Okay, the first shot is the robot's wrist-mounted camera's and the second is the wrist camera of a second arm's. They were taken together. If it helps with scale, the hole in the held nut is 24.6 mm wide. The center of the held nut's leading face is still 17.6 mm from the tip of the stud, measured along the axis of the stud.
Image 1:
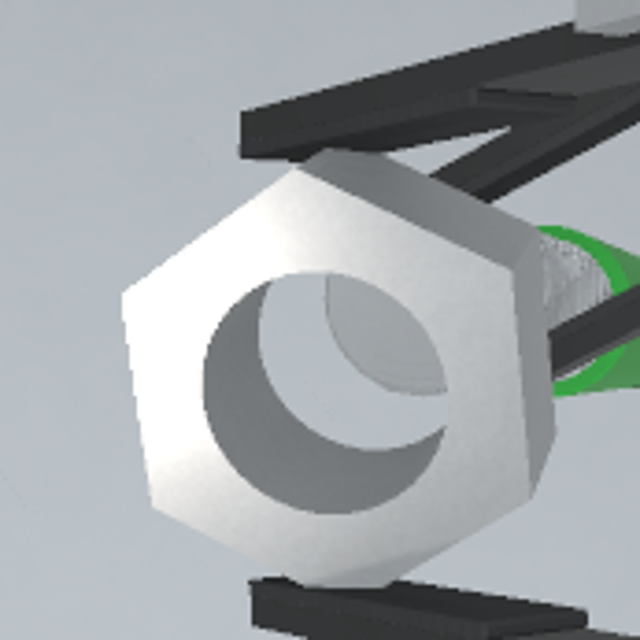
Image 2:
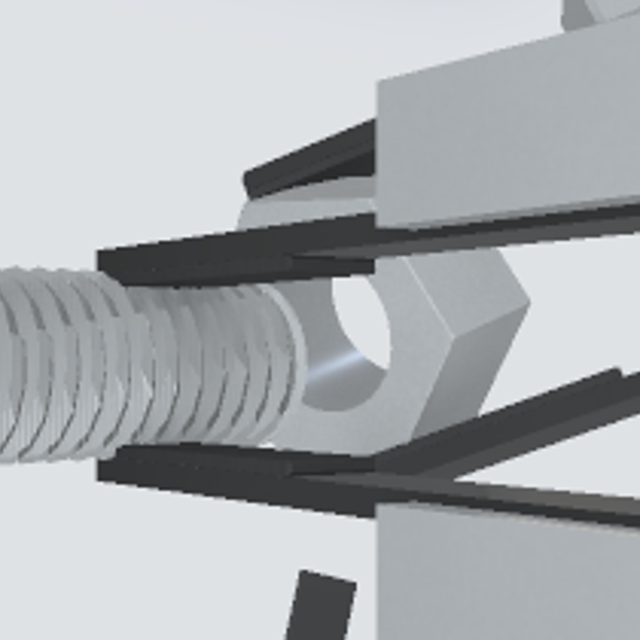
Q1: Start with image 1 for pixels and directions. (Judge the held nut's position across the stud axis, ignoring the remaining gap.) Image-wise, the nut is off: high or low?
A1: Low

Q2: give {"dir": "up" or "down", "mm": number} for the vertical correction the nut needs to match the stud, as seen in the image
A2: {"dir": "up", "mm": 6}

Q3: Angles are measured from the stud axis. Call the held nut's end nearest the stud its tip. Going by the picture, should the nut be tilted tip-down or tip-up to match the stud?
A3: tip-down

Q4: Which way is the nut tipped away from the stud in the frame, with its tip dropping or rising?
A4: rising

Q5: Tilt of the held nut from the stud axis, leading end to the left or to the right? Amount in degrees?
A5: left, 3 degrees

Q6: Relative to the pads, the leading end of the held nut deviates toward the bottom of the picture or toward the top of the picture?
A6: up

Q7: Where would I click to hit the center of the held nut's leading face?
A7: [368, 341]

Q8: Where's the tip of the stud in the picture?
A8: [416, 295]

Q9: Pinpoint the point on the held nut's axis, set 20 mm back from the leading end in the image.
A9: [322, 394]

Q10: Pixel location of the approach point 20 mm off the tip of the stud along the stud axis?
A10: [368, 288]

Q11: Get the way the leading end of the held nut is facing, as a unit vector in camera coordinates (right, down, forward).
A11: [0.31, -0.27, 0.91]

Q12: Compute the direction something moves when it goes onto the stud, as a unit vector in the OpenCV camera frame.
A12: [0.37, -0.01, 0.93]

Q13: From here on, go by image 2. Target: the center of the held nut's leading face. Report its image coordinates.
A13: [318, 331]

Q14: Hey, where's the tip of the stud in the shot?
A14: [247, 363]

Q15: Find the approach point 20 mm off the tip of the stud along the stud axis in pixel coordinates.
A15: [347, 362]

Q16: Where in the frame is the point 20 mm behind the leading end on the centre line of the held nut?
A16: [396, 299]

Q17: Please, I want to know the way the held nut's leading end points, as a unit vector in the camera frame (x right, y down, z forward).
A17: [-0.74, 0.27, -0.62]

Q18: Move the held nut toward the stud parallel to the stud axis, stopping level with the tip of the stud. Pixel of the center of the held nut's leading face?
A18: [230, 330]

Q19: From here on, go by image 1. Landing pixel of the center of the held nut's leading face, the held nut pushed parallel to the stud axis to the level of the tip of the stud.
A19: [410, 342]
